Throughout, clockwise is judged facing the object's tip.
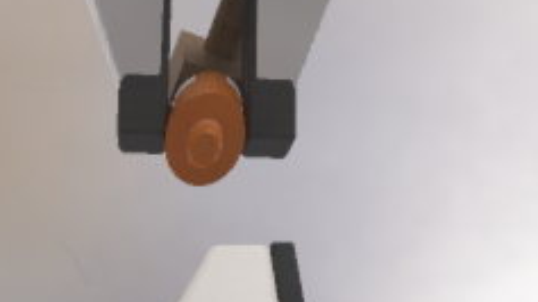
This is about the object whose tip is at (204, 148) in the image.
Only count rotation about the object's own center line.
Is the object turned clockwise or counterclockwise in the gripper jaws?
Clockwise
